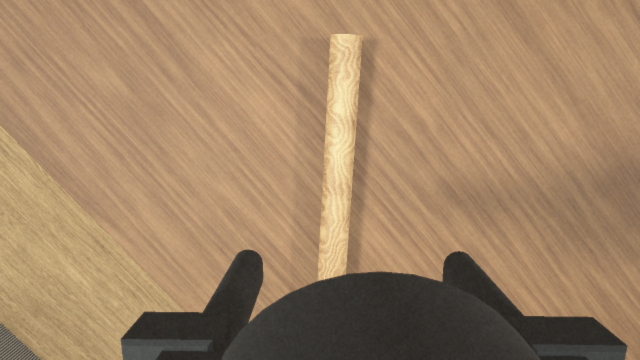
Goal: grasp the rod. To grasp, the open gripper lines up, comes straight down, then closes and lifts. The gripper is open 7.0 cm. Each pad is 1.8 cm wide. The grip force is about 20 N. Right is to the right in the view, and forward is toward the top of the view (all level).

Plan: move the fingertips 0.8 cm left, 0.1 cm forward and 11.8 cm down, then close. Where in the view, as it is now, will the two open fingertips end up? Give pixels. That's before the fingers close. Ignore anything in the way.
(279, 194) and (380, 195)

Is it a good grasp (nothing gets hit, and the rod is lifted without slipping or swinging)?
No

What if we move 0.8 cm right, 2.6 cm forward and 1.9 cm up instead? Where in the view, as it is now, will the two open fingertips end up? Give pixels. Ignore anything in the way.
(275, 220) and (487, 222)

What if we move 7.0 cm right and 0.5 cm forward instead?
(441, 257) and (624, 259)

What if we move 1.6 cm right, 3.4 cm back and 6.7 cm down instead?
(312, 274) and (432, 275)

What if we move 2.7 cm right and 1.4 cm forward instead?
(333, 237) and (515, 238)
